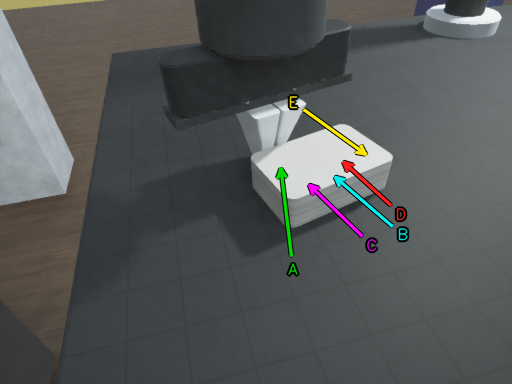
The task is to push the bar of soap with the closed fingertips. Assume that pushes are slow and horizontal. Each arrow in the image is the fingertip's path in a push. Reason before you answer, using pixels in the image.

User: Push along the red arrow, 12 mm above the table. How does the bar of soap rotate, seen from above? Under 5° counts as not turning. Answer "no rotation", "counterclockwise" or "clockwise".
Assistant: Center of mass: (319, 171)
Path: (390, 204) to (344, 162)
Looking along the push, its line passes 19 mm right of the center of mass.
Pushing on the right turns it counterclockwise.
Answer: counterclockwise
